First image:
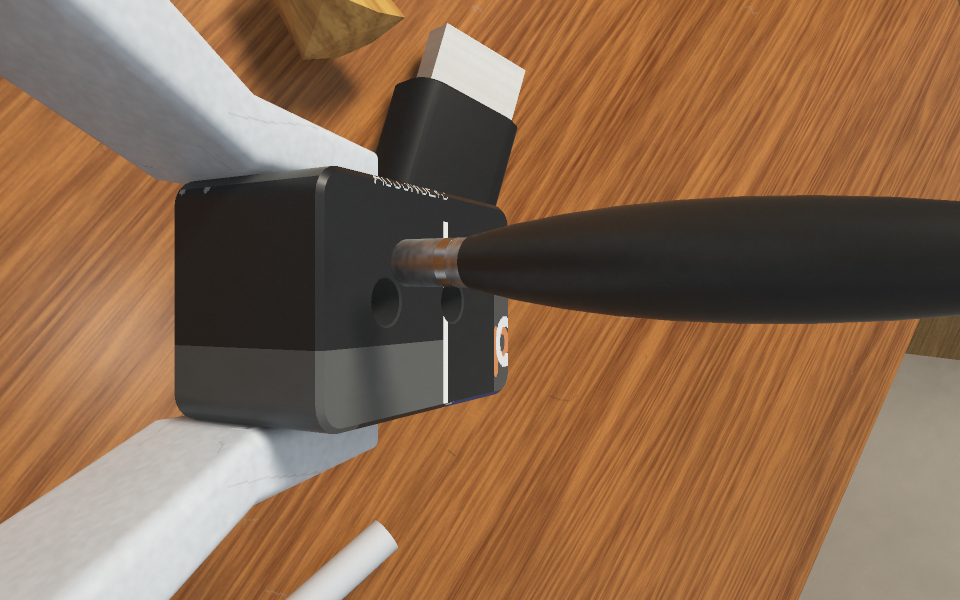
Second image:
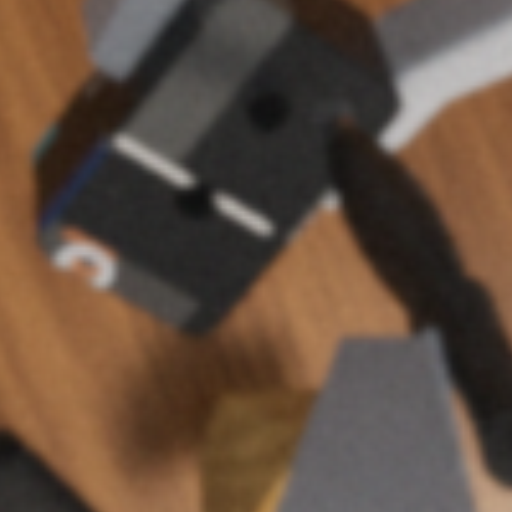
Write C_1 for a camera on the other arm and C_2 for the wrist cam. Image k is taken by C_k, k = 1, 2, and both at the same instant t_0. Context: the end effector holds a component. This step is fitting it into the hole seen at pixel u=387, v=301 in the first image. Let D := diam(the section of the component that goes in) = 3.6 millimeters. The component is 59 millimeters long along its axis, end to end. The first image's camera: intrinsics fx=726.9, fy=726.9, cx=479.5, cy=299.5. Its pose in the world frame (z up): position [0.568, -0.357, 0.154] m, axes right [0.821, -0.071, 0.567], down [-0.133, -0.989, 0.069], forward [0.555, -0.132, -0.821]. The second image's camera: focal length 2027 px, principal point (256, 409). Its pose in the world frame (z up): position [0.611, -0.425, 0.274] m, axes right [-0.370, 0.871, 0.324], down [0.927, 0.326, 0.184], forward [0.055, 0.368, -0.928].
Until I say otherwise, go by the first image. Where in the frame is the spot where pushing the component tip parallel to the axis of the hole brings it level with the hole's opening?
(354, 264)
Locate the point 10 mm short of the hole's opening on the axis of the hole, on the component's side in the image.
(491, 302)
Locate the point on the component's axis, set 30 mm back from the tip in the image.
(835, 259)
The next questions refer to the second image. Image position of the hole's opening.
(267, 113)
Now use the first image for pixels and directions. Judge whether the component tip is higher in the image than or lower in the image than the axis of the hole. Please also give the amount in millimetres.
Higher, 3.1 mm
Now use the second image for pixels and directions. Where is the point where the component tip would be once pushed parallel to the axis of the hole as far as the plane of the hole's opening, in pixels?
(323, 93)
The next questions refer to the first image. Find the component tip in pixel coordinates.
(405, 262)
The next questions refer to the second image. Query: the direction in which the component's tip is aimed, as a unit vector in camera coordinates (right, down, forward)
[-0.18, -0.48, 0.86]
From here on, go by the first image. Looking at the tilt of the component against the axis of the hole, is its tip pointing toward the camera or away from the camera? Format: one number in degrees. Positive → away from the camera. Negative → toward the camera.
8
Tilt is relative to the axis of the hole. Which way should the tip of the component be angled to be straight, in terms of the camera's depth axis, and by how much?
Toward the camera, 8°
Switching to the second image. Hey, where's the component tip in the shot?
(331, 119)
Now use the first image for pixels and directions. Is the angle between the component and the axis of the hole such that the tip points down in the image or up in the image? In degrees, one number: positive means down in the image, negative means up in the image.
-1
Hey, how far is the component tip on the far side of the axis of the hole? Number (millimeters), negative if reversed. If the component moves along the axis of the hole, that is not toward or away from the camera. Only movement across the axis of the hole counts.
-4.4
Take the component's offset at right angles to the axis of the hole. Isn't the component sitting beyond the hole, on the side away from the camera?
No
